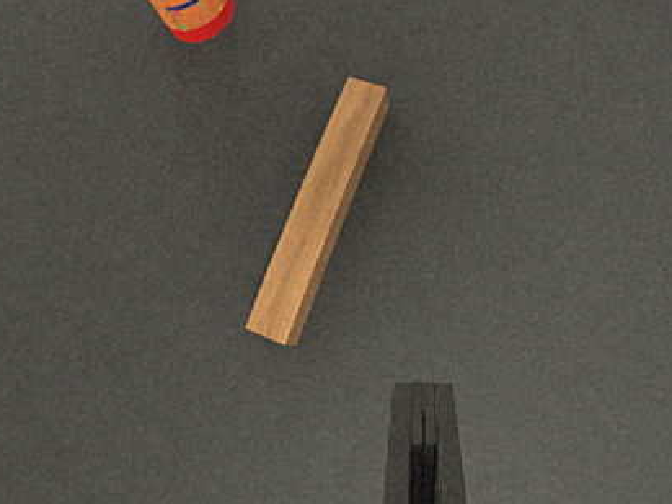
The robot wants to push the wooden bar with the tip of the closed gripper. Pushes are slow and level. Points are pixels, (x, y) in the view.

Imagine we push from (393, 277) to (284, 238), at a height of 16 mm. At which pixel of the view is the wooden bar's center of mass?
(321, 209)

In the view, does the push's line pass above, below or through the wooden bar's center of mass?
Below it

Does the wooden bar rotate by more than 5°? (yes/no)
yes
